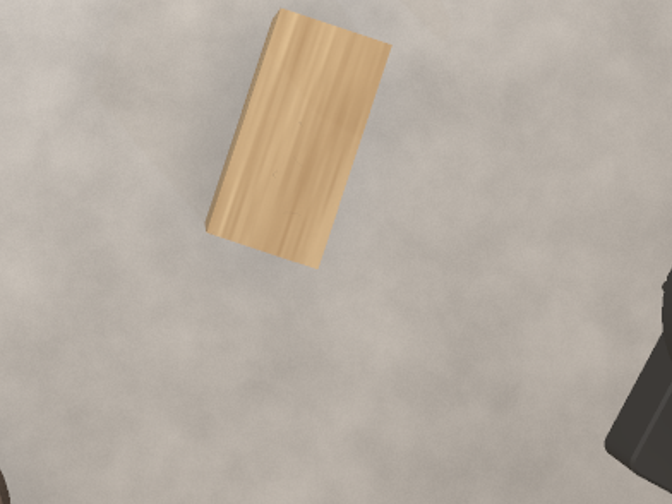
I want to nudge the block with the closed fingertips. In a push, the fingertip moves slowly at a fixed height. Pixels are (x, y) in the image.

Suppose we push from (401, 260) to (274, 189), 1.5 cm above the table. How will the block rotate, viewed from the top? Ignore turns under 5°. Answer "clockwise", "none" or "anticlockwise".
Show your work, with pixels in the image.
In the image, it goes mostly left.
The center of mass is at (294, 138).
The push's line passes below the center of mass.
Pushing left, below the center of mass, turns it clockwise.
Answer: clockwise
